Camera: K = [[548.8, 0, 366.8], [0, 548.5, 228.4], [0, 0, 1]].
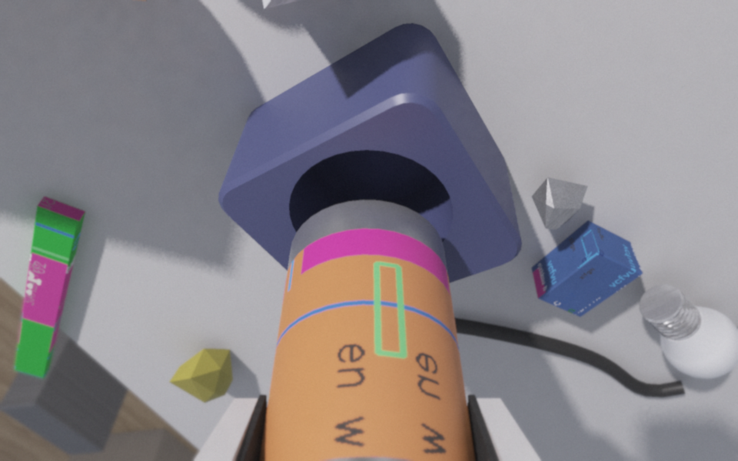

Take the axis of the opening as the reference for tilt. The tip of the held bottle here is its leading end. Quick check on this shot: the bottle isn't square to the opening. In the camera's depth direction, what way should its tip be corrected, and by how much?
Toward the camera, 1.8°
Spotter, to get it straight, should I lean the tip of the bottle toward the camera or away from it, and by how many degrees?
Toward the camera, 1.8°
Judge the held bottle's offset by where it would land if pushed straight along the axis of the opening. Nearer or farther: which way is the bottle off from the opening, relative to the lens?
Farther
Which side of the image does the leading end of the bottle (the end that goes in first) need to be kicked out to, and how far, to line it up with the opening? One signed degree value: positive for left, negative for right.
-3.3°
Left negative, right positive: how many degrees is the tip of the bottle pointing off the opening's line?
-3.3°
